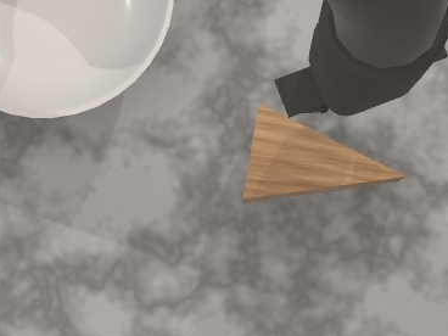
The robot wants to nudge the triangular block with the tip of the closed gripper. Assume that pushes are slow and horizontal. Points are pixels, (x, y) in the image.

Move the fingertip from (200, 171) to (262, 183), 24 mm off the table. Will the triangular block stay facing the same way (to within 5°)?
No.
